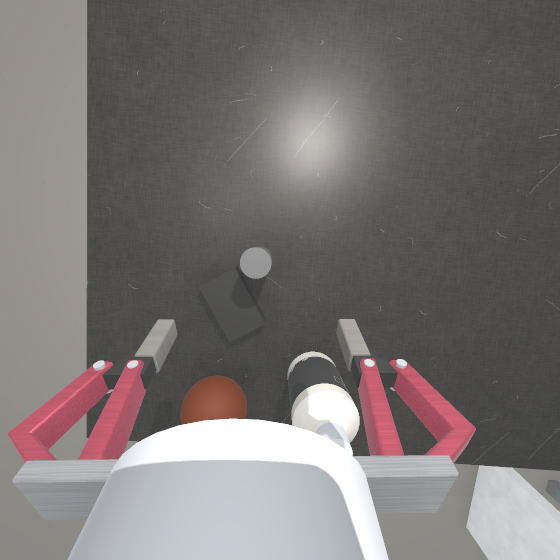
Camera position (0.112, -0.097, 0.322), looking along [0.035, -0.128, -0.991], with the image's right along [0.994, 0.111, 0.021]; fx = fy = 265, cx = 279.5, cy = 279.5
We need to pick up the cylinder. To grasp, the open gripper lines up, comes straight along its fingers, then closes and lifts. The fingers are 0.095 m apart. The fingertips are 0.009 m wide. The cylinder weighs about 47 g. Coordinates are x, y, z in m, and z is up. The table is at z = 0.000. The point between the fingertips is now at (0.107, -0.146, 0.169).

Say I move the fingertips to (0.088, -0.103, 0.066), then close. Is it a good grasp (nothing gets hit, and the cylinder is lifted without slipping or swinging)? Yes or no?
Yes
